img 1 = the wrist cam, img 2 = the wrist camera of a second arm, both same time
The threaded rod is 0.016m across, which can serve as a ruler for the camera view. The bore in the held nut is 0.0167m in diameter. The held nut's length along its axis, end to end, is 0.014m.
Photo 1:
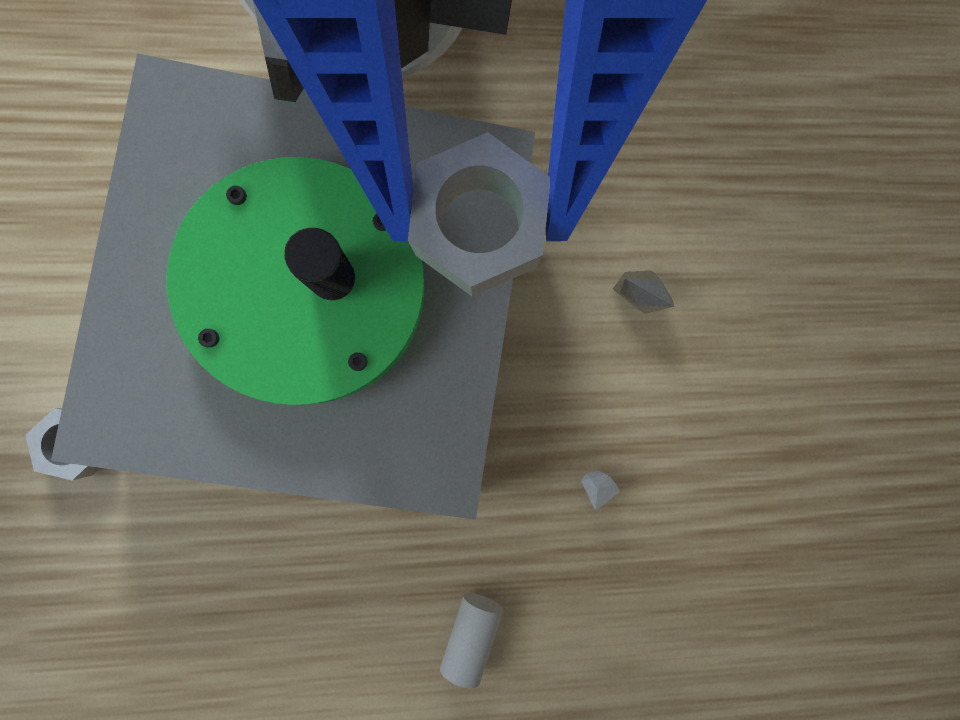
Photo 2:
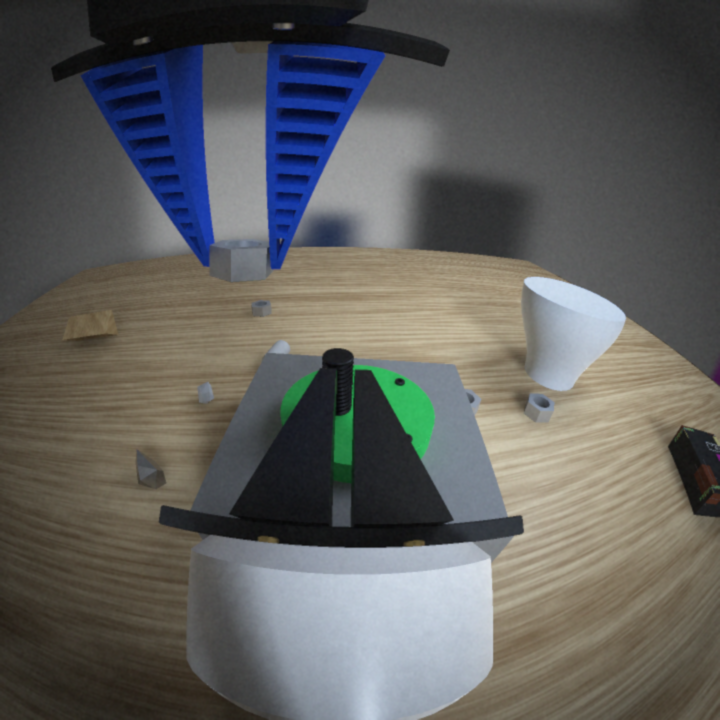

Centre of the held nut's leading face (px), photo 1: [479, 228]
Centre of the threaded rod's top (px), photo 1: [312, 253]
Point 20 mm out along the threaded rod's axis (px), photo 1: [294, 233]
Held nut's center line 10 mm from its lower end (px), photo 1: [479, 214]
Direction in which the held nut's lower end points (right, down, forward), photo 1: [0.00, 0.02, 1.00]
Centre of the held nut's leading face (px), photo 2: [242, 273]
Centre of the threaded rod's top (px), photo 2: [338, 355]
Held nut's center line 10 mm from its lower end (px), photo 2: [242, 251]
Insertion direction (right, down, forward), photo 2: [-0.05, 0.85, 0.52]
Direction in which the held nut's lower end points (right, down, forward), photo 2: [-0.14, 0.87, 0.47]
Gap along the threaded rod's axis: 41 mm
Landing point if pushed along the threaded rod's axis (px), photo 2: [250, 353]
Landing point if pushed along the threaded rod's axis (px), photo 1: [466, 270]
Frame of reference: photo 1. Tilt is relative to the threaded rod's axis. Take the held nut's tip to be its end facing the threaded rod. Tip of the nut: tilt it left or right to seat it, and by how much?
Left by 5°
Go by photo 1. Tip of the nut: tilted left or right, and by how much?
Right by 5°
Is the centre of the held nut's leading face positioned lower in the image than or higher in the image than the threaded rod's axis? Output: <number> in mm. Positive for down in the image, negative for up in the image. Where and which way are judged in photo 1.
4
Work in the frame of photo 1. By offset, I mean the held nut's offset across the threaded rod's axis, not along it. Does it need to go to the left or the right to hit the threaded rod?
left
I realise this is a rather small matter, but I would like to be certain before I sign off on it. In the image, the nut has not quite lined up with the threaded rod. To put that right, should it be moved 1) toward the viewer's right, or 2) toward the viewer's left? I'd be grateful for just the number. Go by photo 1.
2
